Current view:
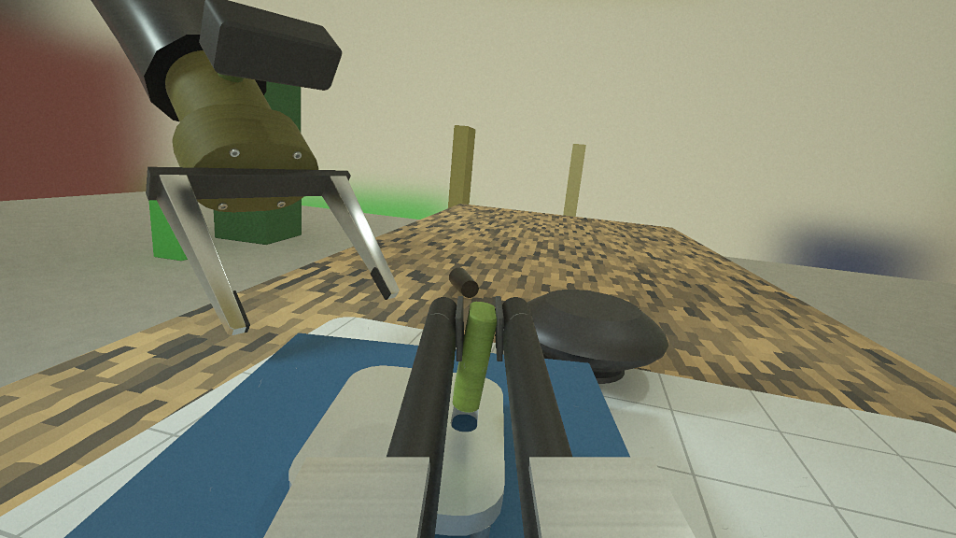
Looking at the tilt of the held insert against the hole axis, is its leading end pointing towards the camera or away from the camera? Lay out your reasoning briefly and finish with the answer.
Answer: If it were straight, the held insert would be seen about 59° from end-on
It's seen about 62° from end-on
Its top leans 62 - 59 = 3° away from the camera, so its leading end points towards the camera
So: towards

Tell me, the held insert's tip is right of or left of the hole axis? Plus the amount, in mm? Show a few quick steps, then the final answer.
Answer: Leading end at (465, 397), hole at (465, 414)
Gap along the axis ≈ 8.9 mm
Pushed straight in, it lands at (463, 422)
Its miss has a component of 0.9 px left
Scale that way ≈ 3.04 px/mm
Offset = 0.9 / 3.04 = 0.3 mm
So: left, 0.3 mm

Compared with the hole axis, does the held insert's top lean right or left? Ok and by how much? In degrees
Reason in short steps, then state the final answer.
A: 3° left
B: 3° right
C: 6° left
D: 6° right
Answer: Leading end at (465, 397)
20 mm back along its center line: (477, 339)
If it were straight, that would be at (471, 339)
The difference has a component of 6.3 px right
At about 3.23 px/mm, that's 6.3 / 3.23 = 2.0 mm
Its top leans asin(2.0 / 20) = 6° that way, so its leading end points left
So: D

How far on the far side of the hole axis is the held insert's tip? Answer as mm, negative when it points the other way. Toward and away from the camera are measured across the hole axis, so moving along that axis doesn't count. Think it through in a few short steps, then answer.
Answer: Leading end at (465, 397), hole at (465, 414)
Gap along the axis ≈ 8.9 mm
Pushed straight in, it lands at (463, 422)
Its miss has a component of 7.9 px towards the camera
Scale that way ≈ 1.76 px/mm
Offset = 7.9 / 1.76 = 4.5 mm
So: -4.5

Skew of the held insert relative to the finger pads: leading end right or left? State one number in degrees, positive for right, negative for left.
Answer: -11

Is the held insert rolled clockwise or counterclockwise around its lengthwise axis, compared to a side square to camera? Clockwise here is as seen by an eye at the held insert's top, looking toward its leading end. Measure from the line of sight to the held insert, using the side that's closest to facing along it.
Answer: counterclockwise

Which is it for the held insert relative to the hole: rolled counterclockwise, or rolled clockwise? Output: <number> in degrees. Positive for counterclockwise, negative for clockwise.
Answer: 3

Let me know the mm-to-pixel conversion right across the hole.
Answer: 3.0
